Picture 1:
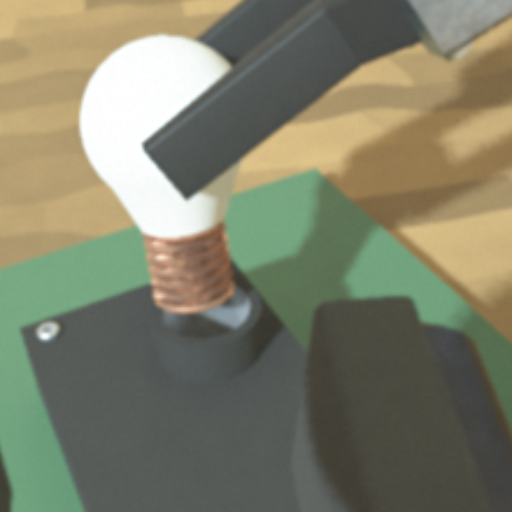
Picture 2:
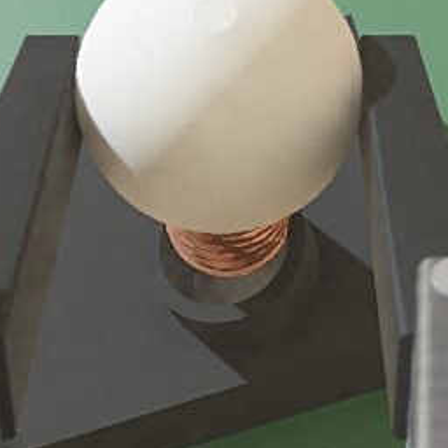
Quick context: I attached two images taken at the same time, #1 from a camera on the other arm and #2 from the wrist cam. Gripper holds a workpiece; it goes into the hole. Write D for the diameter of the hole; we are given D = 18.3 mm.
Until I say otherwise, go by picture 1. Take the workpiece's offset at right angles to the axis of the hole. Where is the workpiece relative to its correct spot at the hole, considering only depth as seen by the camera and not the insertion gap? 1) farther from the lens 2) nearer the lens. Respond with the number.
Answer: 1

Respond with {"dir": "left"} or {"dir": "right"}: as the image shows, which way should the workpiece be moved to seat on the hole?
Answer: {"dir": "right"}

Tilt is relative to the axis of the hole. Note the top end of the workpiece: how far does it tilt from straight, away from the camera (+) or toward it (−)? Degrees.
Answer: 13.0°

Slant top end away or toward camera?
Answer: toward

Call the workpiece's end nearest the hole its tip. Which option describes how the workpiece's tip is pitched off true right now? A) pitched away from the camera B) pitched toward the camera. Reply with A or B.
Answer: B
